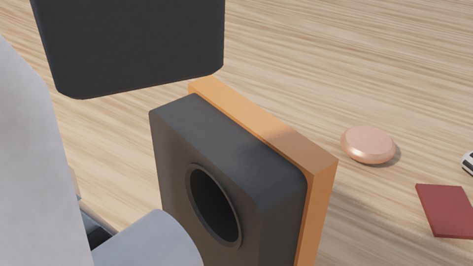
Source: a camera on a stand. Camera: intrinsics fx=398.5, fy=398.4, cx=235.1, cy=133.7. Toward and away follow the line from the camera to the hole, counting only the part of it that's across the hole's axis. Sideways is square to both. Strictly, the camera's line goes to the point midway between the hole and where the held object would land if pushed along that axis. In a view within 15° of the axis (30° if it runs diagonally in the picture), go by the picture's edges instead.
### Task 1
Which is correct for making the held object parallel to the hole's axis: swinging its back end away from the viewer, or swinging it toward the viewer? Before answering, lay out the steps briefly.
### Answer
If it were straight, the held object would be seen about 74° from end-on
It's seen about 71° from end-on
Its back end leans 74 - 71 = 3° toward the viewer, so its tip points away from the viewer
So: away
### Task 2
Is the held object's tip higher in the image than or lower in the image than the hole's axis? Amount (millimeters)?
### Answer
lower, 6.5 mm
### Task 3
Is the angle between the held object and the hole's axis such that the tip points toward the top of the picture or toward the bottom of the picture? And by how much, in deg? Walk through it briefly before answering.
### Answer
Tip at (176, 244)
10 mm back along its center line: (158, 257)
If it were straight, that would be at (157, 256)
The difference has a component of 2.1 px toward the bottom of the picture
At about 2.27 px/mm, that's 2.1 / 2.27 = 0.9 mm
Its back end leans asin(0.9 / 10) = 5° that way, so its tip points toward the top of the picture
So: up, 5°
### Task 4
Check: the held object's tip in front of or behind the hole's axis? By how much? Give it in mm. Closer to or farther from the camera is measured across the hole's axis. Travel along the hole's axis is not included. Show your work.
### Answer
Tip at (176, 244), hole at (210, 207)
Gap along the axis ≈ 25.7 mm
Pushed straight in, it lands at (220, 216)
Its miss has a component of 4.0 px toward the viewer
Scale that way ≈ 0.78 px/mm
Offset = 4.0 / 0.78 = 5.1 mm
So: in front, 5.1 mm
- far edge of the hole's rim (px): (198, 215)
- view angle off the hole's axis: 68°
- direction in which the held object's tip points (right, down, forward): [0.69, -0.44, 0.57]
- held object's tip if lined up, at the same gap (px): (166, 233)
